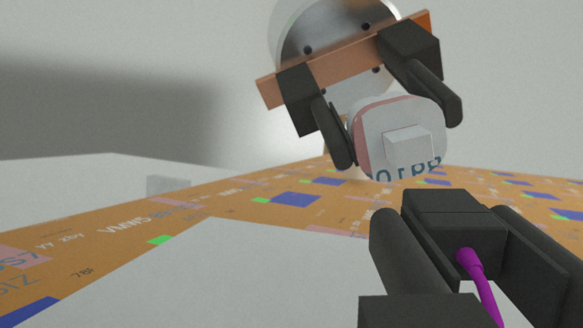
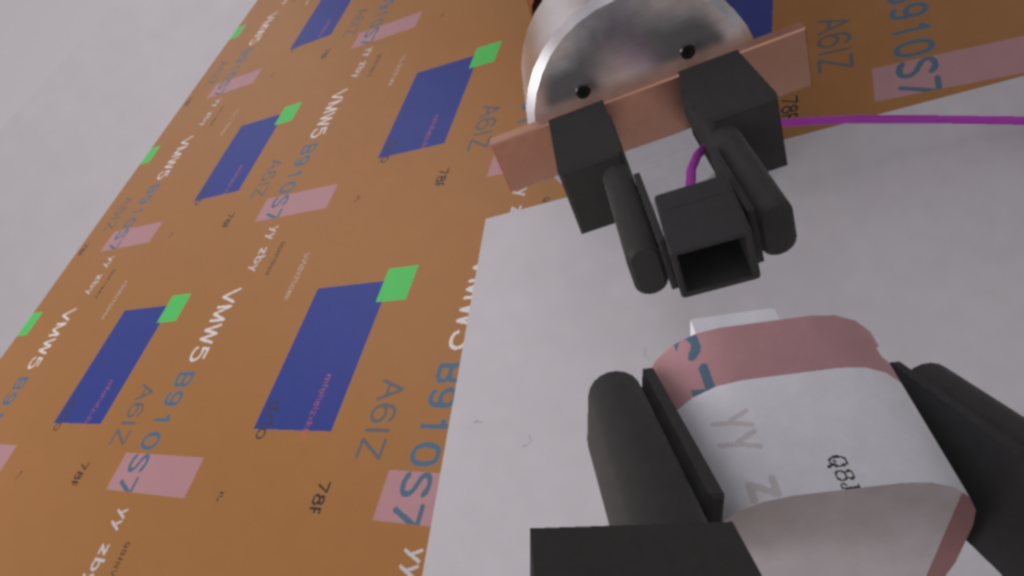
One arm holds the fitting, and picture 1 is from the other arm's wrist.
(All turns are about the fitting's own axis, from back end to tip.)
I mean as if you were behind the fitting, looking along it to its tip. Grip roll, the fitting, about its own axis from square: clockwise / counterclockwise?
Counterclockwise
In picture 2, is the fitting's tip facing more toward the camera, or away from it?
Away
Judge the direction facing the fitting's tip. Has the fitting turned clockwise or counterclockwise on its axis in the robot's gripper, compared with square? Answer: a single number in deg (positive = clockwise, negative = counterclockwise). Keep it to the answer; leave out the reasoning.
8.3
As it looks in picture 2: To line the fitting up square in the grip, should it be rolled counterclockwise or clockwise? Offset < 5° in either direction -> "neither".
Clockwise
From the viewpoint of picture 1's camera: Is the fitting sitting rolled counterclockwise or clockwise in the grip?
Clockwise
